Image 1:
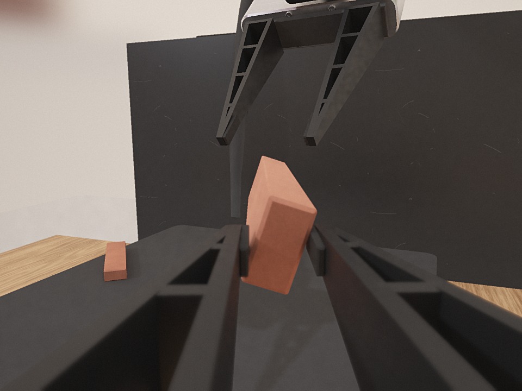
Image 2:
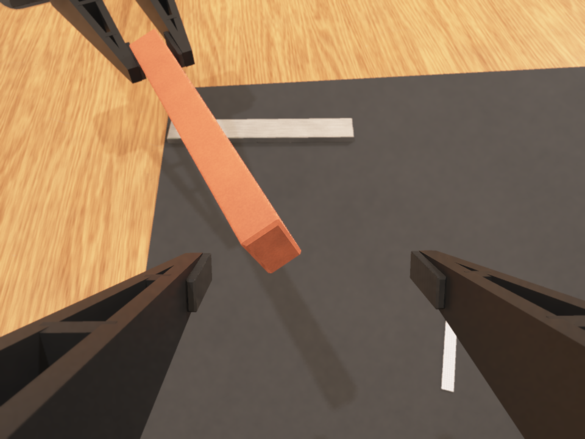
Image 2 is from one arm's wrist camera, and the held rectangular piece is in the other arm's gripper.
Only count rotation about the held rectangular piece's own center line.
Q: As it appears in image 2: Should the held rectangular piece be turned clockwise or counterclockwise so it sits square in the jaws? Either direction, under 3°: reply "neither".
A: Clockwise
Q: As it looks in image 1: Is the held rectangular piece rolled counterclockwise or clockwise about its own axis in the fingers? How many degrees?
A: Clockwise, 18.3°
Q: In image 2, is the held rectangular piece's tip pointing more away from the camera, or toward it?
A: Toward
